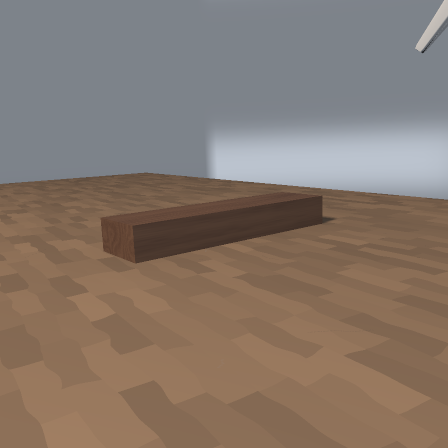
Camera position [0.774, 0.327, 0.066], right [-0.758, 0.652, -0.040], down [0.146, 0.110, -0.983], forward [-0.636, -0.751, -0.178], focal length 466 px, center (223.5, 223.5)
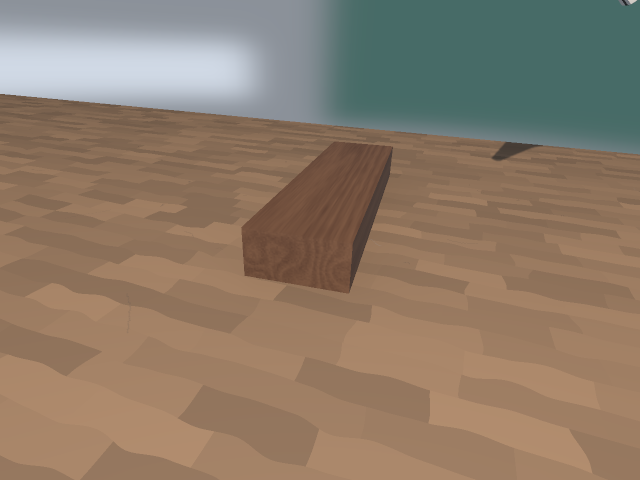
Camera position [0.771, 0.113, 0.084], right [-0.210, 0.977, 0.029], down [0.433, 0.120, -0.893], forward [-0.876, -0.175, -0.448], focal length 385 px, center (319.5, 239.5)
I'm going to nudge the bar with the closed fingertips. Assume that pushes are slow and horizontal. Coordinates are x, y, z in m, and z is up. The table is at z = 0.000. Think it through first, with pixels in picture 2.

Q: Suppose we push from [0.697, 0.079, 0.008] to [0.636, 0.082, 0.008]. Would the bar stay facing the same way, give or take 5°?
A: Center of mass: [339, 193]
Path: [246, 354] to [309, 252]
Looking along the push, its line passes 0.002 m right of the center of mass.
That leaves almost no lever to turn it.
Answer: Yes
